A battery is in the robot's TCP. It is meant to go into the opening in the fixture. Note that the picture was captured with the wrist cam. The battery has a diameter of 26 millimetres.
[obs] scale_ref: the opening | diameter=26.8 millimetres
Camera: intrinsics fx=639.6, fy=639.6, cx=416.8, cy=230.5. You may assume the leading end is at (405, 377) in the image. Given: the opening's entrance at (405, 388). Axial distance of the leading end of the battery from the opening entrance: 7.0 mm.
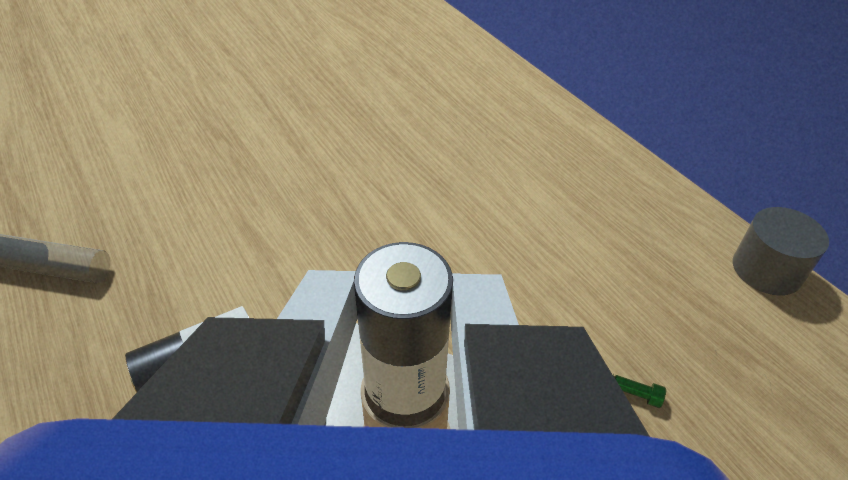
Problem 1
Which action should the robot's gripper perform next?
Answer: It's lined up and straight, so push it straight in.
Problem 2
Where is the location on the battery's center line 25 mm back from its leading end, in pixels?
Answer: (404, 332)
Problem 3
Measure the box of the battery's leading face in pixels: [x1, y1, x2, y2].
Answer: [364, 343, 445, 415]
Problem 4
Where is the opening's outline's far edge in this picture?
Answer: (404, 353)
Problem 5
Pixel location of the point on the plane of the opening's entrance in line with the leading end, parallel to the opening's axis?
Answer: (405, 388)
